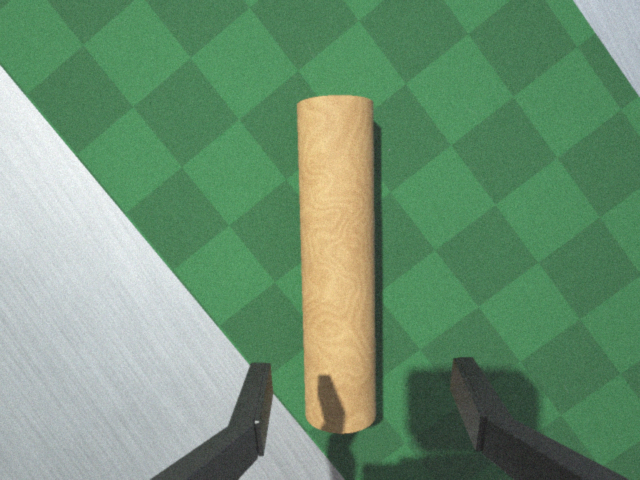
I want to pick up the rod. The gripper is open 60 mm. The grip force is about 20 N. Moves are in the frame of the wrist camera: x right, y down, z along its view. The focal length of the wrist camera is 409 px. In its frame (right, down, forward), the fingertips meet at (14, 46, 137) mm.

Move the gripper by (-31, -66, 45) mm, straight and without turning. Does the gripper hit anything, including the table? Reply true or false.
false

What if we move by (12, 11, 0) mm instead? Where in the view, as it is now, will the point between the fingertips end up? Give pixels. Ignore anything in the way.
(397, 409)

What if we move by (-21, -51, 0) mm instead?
(298, 222)

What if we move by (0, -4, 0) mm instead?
(361, 362)

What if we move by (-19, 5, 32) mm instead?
(308, 363)
